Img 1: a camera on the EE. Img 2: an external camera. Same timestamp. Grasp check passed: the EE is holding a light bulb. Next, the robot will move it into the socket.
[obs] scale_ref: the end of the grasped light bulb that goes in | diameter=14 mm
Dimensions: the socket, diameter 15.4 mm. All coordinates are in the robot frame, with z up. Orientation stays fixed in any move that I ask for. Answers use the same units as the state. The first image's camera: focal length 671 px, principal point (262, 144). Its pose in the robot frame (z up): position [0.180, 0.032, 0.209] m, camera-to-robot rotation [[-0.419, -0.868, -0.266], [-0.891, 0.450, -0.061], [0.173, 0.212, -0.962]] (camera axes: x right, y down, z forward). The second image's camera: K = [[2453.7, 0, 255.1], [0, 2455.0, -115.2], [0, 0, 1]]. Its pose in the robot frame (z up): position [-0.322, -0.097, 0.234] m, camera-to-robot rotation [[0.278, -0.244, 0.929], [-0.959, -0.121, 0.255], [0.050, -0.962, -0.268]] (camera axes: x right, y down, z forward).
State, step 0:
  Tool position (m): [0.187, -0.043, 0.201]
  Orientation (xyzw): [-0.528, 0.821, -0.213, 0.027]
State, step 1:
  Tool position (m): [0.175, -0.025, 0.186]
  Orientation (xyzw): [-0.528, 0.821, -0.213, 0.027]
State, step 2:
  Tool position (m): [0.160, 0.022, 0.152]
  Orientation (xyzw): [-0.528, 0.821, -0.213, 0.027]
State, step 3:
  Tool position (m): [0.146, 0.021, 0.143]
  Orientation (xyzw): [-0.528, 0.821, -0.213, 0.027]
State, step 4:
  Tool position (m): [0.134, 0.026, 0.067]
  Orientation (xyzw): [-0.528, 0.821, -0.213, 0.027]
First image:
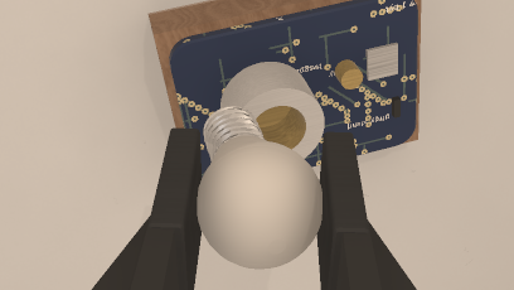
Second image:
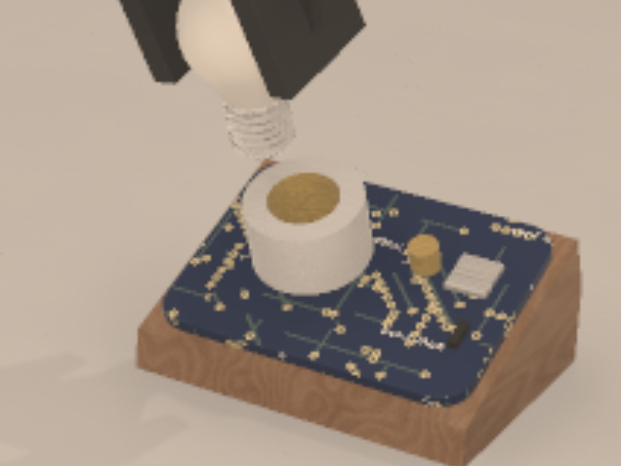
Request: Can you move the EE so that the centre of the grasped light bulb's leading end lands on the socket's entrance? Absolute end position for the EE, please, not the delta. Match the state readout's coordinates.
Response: [0.126, 0.014, 0.059]
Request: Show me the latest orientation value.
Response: [-0.528, 0.821, -0.213, 0.027]
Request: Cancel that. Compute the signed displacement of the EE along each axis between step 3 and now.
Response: [-0.012, 0.005, -0.076]
